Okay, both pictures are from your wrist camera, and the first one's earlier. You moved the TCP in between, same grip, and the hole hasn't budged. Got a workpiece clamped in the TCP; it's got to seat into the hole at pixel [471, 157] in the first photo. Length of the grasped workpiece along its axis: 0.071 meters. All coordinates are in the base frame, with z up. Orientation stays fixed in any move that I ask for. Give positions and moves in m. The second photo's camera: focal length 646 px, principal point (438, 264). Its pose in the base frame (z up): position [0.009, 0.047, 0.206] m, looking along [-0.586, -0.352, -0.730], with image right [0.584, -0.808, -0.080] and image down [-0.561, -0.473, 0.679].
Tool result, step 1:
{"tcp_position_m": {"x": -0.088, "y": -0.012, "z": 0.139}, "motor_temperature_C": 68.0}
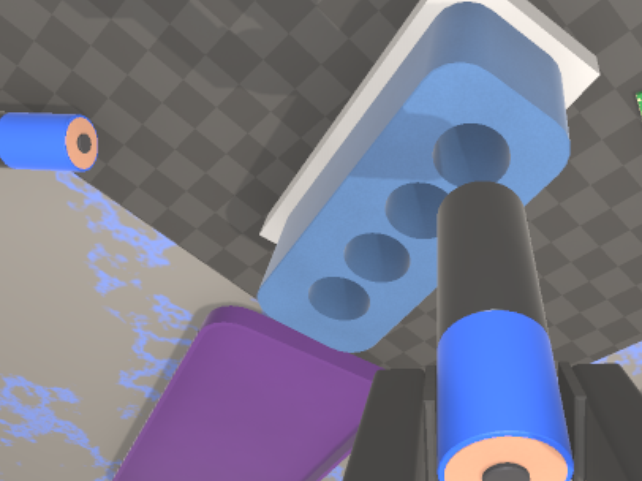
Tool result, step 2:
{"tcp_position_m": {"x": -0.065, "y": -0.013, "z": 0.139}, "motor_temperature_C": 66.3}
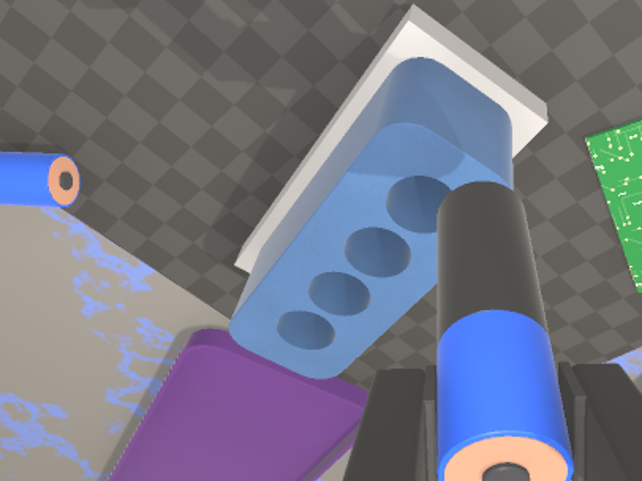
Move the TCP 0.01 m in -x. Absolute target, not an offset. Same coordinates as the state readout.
{"x": -0.075, "y": -0.013, "z": 0.139}
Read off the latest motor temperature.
66.3 C
